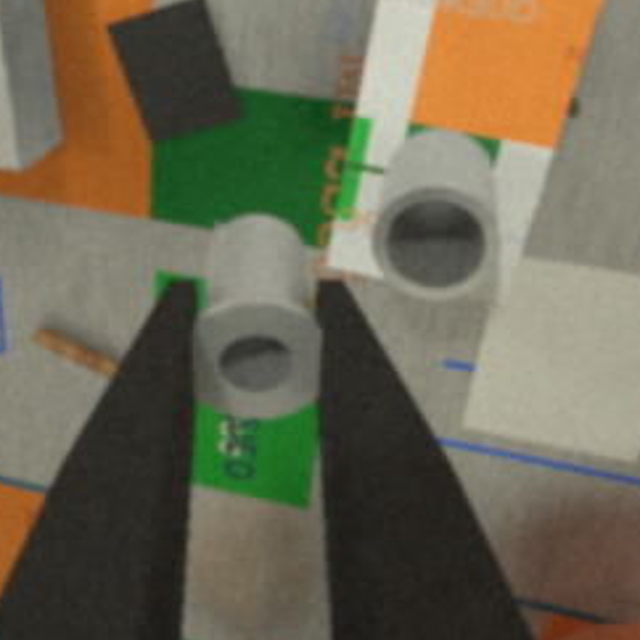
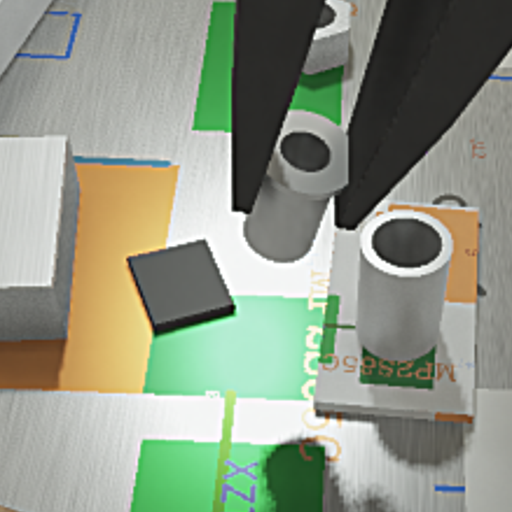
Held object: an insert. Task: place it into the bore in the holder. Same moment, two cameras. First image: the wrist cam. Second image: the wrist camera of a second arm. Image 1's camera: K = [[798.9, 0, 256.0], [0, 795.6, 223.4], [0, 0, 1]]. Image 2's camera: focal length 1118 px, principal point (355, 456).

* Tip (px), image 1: (256, 254)
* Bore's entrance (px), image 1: (435, 245)
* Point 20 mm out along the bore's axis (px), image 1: (432, 298)
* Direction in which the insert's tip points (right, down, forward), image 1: [0.00, -0.54, 0.84]
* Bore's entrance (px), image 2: (406, 242)
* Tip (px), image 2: (278, 234)
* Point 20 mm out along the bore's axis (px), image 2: (413, 182)
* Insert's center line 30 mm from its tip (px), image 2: (305, 152)
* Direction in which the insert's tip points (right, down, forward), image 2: [-0.26, 0.45, 0.86]
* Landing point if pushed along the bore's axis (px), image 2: (278, 251)
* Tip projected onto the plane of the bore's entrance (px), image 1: (263, 241)
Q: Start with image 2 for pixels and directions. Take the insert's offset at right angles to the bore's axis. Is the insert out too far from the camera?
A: No
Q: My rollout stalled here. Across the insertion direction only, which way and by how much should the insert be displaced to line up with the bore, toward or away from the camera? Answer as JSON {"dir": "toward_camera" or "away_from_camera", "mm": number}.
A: {"dir": "away_from_camera", "mm": 5.2}
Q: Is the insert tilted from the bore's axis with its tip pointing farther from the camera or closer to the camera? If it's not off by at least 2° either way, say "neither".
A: Farther
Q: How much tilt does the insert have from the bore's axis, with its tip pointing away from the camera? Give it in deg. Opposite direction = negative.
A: +7
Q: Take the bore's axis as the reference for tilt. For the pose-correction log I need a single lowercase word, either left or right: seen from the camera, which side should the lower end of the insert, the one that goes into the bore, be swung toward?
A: right
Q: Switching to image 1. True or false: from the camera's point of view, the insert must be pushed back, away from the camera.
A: False
